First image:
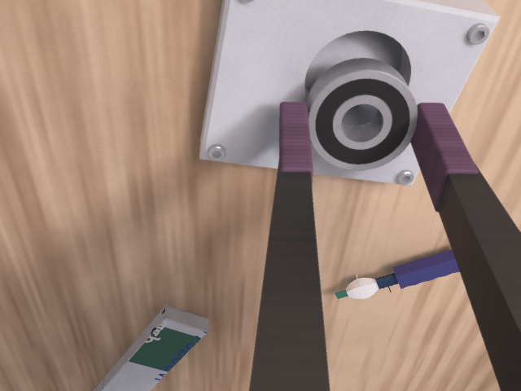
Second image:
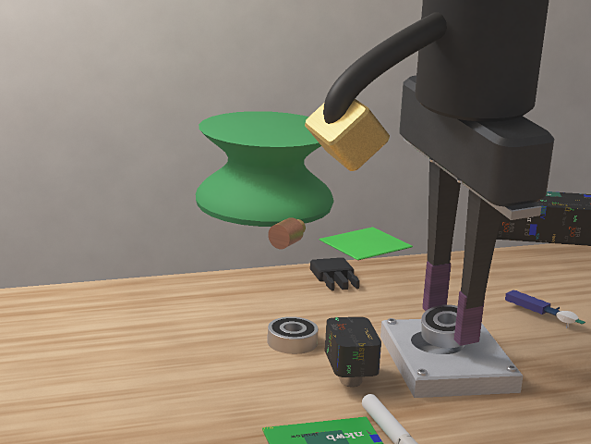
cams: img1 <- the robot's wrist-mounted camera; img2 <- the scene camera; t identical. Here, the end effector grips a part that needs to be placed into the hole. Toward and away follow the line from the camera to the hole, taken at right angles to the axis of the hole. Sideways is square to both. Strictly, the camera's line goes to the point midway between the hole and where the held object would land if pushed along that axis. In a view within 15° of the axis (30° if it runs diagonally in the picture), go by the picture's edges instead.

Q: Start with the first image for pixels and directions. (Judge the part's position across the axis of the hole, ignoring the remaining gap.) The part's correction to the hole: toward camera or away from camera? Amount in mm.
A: Toward camera, 6 mm.
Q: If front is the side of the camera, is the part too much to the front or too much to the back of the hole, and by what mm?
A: Too much to the back, 6 mm.
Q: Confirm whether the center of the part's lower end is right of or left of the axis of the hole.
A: left
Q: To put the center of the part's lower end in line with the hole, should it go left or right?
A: right
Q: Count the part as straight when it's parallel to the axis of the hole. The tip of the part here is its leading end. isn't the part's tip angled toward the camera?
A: no
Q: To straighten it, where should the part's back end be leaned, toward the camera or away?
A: It should be leaned away from the camera.
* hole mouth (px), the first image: (357, 81)
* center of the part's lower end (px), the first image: (357, 109)
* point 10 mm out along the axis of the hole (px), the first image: (363, 97)
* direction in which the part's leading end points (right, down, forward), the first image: [0.04, -0.54, 0.84]
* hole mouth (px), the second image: (437, 342)
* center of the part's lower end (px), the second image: (447, 333)
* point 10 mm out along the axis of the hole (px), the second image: (438, 328)
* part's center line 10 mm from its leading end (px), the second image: (447, 320)
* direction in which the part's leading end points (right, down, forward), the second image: [0.07, 0.88, 0.47]
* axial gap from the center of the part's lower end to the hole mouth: 6 mm
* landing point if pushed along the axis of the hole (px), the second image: (446, 341)
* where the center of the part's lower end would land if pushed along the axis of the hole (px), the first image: (354, 99)
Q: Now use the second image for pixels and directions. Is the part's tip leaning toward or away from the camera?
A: It's leaning away from the camera.
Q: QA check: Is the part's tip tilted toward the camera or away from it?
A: The tip is tilted 9° away from the camera.
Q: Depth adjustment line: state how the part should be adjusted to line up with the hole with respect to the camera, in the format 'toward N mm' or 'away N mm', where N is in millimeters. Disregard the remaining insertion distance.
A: toward 3 mm
